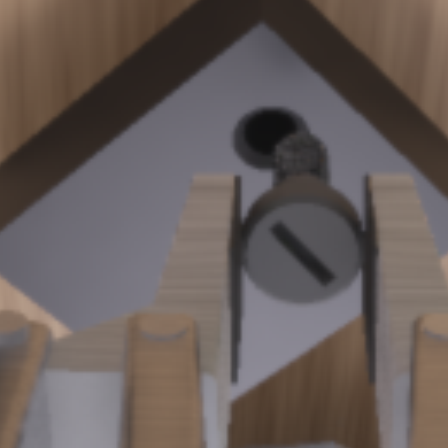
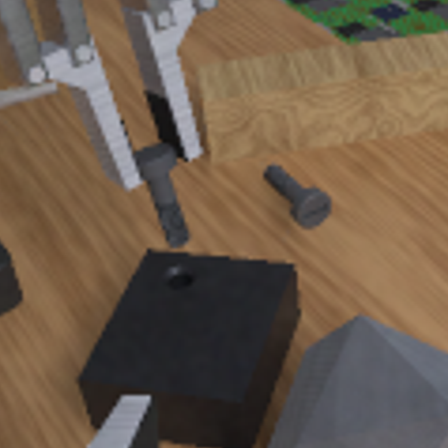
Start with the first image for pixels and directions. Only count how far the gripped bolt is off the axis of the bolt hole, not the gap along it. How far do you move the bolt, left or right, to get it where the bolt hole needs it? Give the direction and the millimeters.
4.2 mm left

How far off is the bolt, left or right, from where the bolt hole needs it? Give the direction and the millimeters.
4.2 mm right

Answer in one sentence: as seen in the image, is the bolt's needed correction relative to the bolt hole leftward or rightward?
Its needed correction is leftward.

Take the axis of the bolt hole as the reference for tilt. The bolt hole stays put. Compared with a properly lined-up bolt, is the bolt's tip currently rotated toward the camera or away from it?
The tip is rotated 13° away from the camera.

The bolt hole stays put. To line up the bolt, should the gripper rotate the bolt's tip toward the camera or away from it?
Rotate the tip 13° toward the camera.

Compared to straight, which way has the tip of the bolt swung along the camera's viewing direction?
Away from the camera

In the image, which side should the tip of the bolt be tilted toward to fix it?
Left

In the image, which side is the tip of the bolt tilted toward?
Right

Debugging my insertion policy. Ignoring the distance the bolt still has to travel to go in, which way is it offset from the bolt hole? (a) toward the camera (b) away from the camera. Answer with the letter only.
a

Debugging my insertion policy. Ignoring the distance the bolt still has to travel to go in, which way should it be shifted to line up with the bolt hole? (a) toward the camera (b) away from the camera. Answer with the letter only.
b
